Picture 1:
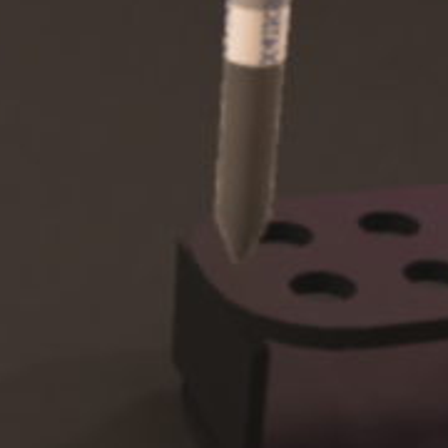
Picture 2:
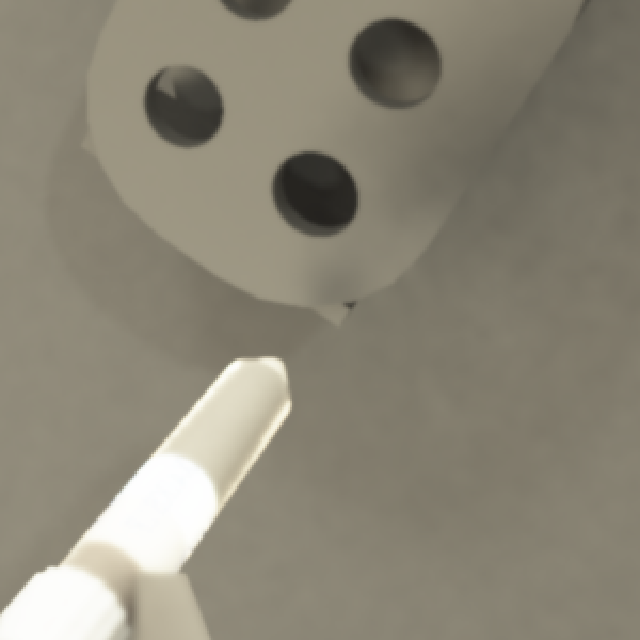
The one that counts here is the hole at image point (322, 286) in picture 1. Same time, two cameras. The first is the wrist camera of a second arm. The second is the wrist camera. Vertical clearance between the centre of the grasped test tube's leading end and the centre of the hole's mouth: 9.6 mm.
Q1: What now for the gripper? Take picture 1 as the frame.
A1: Shift the grasped test tube 13.1 mm right and 13.3 mm away from the camera. Then slide it straight in.
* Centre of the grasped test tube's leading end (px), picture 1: (239, 261)
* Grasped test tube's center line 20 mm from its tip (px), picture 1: (248, 133)
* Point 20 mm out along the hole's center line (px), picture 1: (335, 167)
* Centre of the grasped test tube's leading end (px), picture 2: (276, 367)
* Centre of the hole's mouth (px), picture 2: (314, 194)
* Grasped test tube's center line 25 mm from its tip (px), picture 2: (198, 466)
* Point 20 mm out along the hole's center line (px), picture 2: (261, 248)
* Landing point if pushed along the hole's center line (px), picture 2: (300, 335)
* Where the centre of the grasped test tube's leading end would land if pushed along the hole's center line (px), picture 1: (235, 319)

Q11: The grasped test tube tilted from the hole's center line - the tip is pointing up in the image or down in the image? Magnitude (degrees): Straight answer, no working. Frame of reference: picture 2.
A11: 0°

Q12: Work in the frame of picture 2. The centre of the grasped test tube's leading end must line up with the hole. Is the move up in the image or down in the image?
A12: Up

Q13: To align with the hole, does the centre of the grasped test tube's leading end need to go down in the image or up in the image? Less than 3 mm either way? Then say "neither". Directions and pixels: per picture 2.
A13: Up
